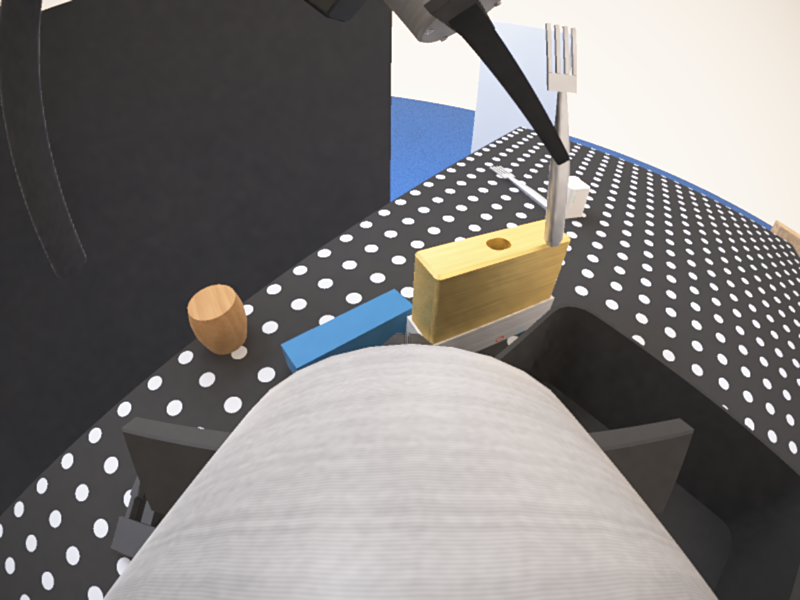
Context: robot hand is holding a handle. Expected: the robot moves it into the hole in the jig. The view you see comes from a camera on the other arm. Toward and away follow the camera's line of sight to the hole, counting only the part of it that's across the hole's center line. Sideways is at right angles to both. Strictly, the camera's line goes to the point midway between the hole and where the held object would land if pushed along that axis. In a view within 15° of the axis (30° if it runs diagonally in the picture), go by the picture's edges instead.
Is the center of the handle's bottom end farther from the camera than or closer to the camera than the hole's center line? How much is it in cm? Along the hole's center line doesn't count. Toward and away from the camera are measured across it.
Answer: Farther, 1.47 cm
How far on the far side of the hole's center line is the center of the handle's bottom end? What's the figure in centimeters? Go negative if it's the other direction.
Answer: +1.47
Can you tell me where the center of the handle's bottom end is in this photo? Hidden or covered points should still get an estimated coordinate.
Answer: (552, 244)
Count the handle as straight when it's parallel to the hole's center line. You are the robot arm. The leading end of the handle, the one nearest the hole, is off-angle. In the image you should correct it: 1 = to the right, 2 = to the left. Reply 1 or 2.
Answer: 2
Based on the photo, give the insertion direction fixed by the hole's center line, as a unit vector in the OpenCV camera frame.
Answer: [-0.02, 0.74, 0.68]
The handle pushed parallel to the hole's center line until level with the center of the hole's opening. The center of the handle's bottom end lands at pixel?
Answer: (552, 246)
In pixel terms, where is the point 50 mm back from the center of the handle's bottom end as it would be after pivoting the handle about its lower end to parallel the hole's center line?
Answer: (573, 169)
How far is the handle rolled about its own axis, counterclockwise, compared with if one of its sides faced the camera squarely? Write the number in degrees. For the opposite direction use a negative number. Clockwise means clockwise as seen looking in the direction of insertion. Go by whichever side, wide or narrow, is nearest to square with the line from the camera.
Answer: +33.0
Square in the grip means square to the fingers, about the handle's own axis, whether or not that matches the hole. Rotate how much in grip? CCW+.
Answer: -28.0°
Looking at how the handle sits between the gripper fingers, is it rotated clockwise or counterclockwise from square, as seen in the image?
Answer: Counterclockwise
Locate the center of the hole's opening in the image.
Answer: (498, 243)
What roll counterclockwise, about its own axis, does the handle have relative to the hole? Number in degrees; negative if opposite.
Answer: -16.7
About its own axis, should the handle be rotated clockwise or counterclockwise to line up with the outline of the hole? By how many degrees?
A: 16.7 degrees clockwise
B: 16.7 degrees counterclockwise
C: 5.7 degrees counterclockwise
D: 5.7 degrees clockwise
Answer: B
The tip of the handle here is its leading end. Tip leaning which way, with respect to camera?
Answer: Toward the camera.
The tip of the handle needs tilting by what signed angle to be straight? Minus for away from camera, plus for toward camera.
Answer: -7.6°
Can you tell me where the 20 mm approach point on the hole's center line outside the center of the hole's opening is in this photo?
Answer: (504, 214)
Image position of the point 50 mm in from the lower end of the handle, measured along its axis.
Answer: (559, 164)
